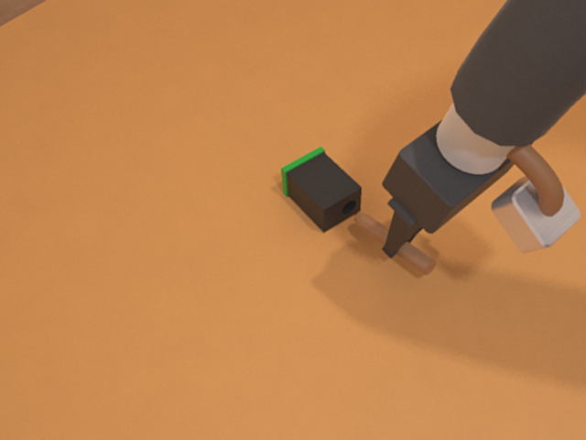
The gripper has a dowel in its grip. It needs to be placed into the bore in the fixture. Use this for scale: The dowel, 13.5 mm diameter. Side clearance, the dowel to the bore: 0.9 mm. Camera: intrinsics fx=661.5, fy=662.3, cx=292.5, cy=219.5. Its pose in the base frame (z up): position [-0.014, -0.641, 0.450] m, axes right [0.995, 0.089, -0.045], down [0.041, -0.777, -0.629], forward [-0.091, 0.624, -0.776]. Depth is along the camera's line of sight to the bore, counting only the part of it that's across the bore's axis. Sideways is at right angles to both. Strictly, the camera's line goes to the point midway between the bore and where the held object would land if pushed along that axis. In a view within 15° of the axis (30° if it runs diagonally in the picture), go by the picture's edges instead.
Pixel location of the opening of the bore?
(349, 207)
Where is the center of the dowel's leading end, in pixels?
(357, 216)
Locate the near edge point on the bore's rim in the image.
(346, 204)
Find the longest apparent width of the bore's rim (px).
18
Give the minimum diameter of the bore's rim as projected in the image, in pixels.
9
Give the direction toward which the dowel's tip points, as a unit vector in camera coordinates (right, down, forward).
[-0.66, -0.51, 0.56]
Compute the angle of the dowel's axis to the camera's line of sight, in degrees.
61
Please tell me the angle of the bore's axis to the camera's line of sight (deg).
60
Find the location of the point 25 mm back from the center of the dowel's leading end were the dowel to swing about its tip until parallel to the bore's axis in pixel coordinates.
(377, 235)
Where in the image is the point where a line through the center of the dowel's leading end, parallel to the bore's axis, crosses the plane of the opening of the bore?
(348, 207)
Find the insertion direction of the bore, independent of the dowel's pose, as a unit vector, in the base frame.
[-0.65, 0.76, 0.00]
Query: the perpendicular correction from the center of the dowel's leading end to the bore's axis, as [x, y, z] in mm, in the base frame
[0.7, 0.6, 0.2]
